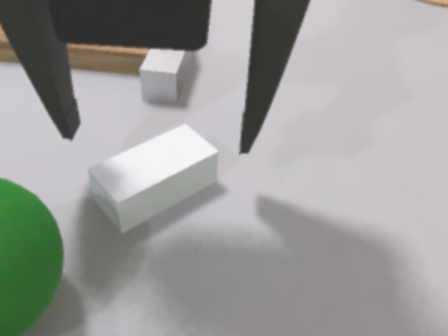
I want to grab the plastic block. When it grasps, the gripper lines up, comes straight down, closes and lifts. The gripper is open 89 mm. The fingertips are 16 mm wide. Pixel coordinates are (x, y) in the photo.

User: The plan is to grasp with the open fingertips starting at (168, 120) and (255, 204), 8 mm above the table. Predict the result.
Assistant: It's held firmly, and lifts cleanly.
